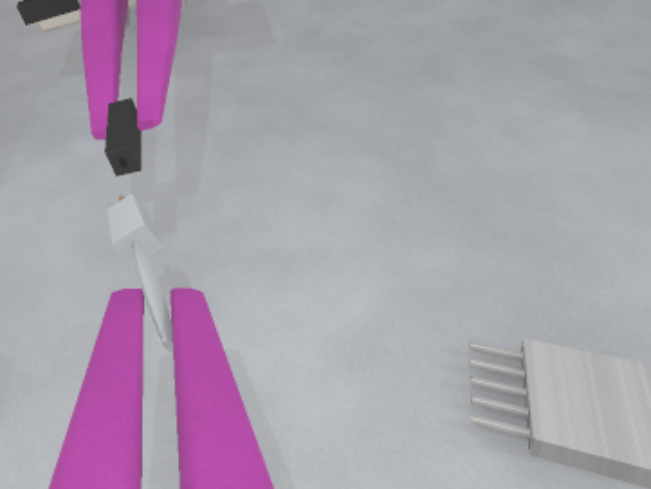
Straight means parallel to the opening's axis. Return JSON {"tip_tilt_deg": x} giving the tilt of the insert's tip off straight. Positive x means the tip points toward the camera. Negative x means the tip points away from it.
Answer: {"tip_tilt_deg": -5}

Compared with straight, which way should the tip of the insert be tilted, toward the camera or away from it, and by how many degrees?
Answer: Toward the camera, 5°

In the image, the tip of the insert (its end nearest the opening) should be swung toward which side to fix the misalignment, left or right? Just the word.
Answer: right

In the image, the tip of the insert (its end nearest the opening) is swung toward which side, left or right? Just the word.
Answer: left

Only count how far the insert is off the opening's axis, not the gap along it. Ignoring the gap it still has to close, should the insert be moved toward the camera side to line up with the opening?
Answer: Yes

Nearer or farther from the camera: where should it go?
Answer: nearer

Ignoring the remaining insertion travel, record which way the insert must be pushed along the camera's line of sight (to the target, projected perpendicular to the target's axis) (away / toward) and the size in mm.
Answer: Toward, 1 mm
